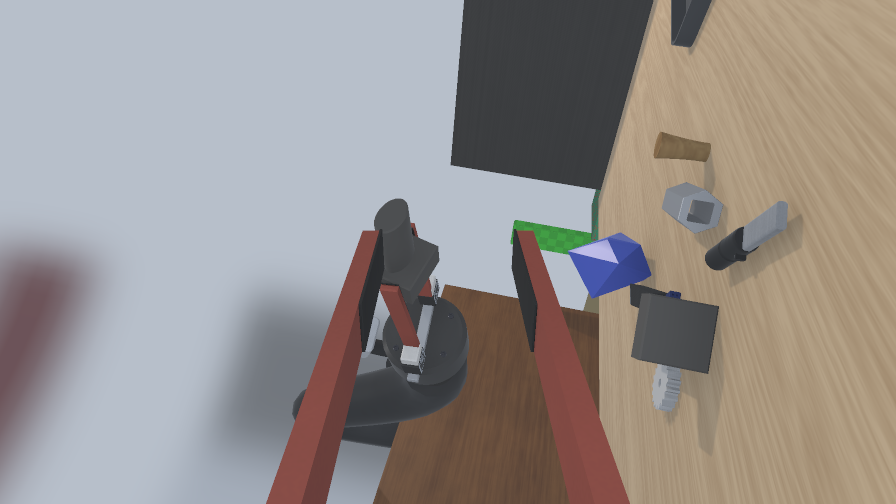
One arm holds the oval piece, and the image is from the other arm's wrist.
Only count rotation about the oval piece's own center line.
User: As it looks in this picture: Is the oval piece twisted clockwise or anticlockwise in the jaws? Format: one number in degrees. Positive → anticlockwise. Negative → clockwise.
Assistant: -17.7
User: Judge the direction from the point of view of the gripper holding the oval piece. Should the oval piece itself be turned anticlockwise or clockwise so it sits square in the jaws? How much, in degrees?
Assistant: clockwise, 17.7 deg
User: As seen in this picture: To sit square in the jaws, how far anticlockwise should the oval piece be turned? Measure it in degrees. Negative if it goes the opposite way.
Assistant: 17.7
